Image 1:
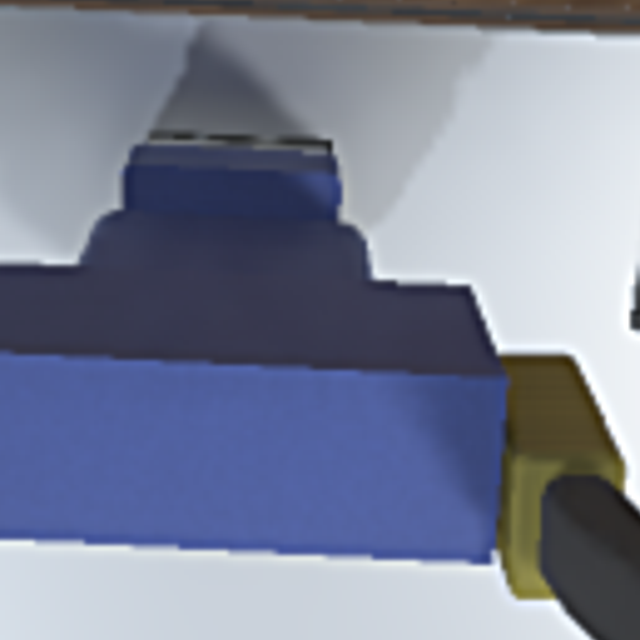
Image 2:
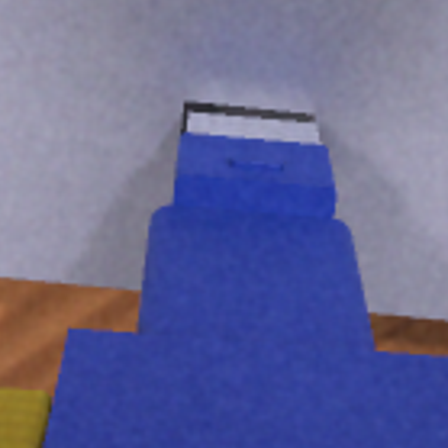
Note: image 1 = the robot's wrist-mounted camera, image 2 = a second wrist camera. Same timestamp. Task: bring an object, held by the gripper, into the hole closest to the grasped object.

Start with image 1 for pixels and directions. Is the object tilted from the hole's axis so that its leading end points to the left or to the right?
right
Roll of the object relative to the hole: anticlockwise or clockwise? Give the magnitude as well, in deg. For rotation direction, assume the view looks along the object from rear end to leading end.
0 degrees
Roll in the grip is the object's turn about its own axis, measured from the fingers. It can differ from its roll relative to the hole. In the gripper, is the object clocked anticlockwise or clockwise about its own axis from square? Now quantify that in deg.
clockwise, 3 degrees
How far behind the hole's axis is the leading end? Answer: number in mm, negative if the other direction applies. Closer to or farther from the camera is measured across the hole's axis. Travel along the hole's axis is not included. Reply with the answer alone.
0.0
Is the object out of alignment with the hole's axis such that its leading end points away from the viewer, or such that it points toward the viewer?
away
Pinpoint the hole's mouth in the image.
[236, 225]
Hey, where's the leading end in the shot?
[232, 228]
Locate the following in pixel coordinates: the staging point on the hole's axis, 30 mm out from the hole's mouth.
[239, 318]
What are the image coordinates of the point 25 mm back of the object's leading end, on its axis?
[226, 282]
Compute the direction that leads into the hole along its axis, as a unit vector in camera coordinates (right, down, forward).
[0.00, -0.30, 0.95]
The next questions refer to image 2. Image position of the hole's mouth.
[243, 169]
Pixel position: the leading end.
[245, 172]
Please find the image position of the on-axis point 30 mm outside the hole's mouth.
[241, 263]
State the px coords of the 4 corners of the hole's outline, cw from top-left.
[184, 100], [316, 114], [299, 235], [171, 222]
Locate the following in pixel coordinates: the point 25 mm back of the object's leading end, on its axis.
[249, 264]
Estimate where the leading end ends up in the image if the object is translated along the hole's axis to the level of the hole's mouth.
[245, 169]
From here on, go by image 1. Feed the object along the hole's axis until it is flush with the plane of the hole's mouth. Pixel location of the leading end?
[232, 225]
